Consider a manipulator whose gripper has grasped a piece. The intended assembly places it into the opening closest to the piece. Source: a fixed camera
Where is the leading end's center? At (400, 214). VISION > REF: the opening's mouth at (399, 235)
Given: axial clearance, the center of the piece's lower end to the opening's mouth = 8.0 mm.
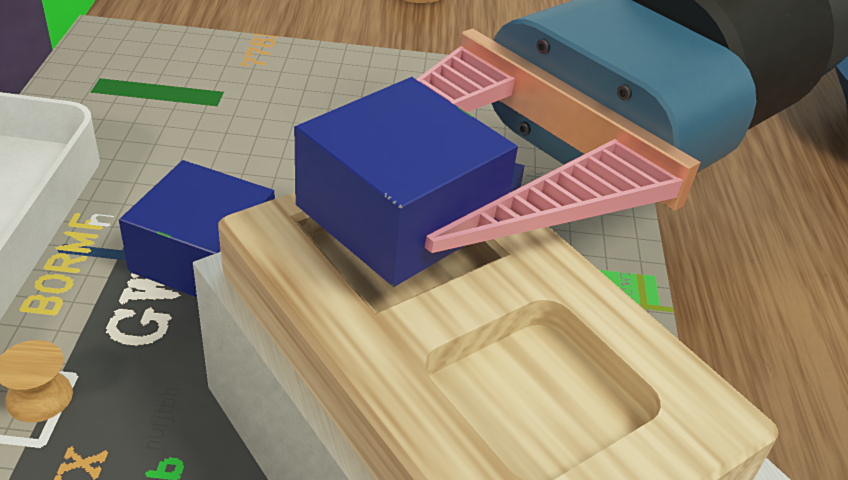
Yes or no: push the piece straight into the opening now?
No. Turn the piece 8° clockwise, as seen from its upper end. Then slide it straight in.
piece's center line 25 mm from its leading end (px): (405, 145)
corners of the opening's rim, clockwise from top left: (297, 217), (417, 173), (502, 253), (376, 308)
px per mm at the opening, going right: 3.4
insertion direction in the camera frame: [-0.08, 0.75, 0.66]
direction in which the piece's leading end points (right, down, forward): [-0.08, 0.74, 0.67]
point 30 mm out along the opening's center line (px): (405, 153)
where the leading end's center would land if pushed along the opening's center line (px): (398, 235)
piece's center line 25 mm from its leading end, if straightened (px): (405, 144)
